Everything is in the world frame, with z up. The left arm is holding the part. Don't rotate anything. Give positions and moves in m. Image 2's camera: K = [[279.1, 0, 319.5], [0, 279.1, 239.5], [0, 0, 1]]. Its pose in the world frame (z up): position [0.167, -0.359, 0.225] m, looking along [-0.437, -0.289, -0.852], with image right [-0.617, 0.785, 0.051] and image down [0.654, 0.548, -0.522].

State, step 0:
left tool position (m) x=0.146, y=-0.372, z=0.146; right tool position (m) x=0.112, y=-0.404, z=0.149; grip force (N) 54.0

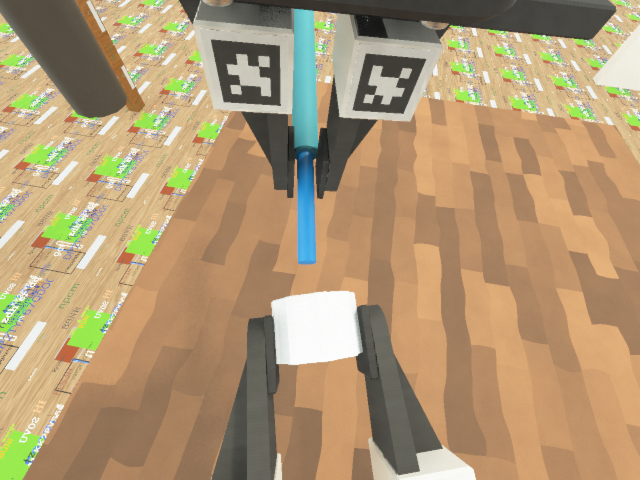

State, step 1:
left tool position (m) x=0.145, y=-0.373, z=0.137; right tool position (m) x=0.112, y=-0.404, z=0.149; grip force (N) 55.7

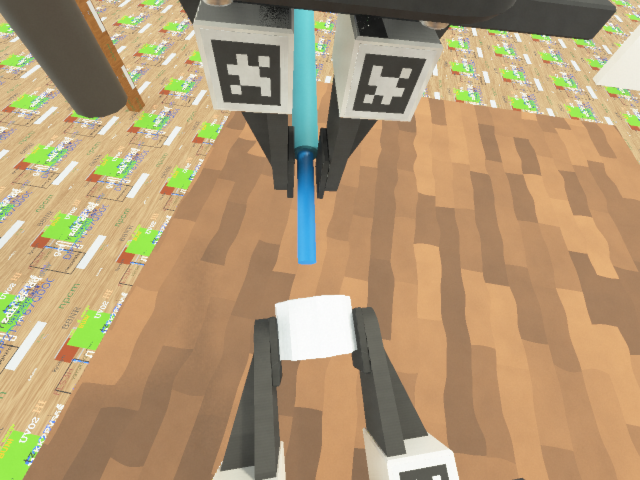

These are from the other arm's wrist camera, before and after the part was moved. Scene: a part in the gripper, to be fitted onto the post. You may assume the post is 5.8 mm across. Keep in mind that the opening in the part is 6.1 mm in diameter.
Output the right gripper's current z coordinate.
0.149 m
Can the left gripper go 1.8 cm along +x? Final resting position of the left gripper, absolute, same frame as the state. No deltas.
x=0.163, y=-0.373, z=0.137
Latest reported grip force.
55.7 N
